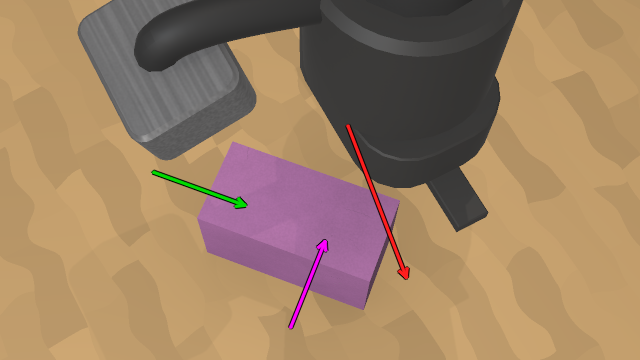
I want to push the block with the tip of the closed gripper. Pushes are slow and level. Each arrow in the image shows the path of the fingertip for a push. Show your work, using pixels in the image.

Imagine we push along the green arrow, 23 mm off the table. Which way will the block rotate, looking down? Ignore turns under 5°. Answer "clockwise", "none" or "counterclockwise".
Center of mass: (299, 227)
Path: (153, 172) to (244, 205)
The line of the push goes through the center of mass.
That leaves almost no lever to turn it.
Answer: none
